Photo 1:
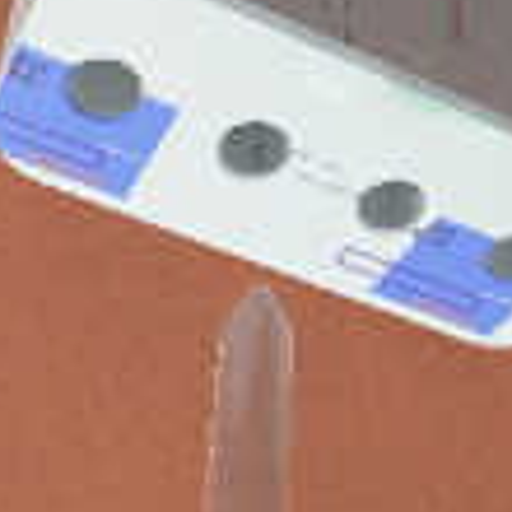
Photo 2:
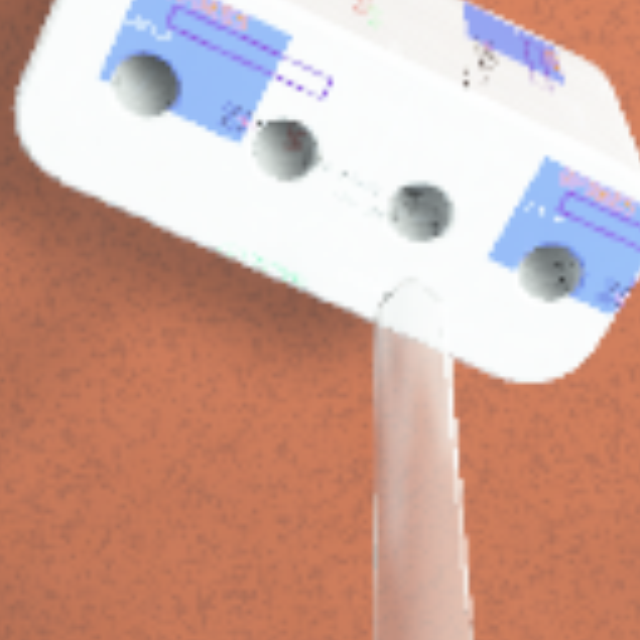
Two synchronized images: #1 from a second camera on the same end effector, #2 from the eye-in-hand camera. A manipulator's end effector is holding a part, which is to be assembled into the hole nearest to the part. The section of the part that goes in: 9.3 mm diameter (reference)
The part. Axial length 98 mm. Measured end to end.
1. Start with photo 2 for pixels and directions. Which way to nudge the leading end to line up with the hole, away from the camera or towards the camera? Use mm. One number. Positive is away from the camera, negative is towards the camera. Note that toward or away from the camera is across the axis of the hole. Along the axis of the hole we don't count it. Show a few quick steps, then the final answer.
Photo 2: leading end at (410,284), hole at (419,214)
Photo 1: leading end at (260,287), hole at (255,152)
Let g be the gap along the axis, d the offset away from photo 2's camera, and s the offset to the right in photo 2
s ≈ -1.0 mm
In photo 2 it looks 9.6 mm out along the axis: 0.42 g + 0.91 d + 0.01 s = 9.6
In photo 1 it looks 17.5 mm out along the axis: 0.67 g - 0.74 d - 0.02 s = 17.5
Solving: g = 25.0 mm, d = -1.0 mm
Answer: +1.0
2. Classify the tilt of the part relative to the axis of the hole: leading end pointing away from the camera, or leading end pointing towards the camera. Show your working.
If it were straight, the part would be seen about 28° from end-on
It's seen about 29° from end-on
Its tail end leans 29 - 28 = 1° away from the camera, so its leading end points towards the camera
Answer: towards
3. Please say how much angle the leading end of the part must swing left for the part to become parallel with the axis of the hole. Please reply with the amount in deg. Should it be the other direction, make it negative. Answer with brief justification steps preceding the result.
Leading end at (410,284)
50 mm back along its center line: (418,521)
If it were straight, that would be at (402,510)
The difference has a component of 16.7 px right
At about 9.66 px/mm, that's 16.7 / 9.66 = 1.7 mm
Its tail end leans asin(1.7 / 50) = 2° that way, so its leading end points left
Answer: -2
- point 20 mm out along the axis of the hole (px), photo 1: (253,253)
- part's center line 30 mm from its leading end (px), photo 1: (248,476)
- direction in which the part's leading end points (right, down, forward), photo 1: [0.08, -0.76, 0.64]
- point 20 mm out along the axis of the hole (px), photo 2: (417,273)
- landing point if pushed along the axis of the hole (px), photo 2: (412,209)
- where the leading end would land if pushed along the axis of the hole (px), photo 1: (262,157)
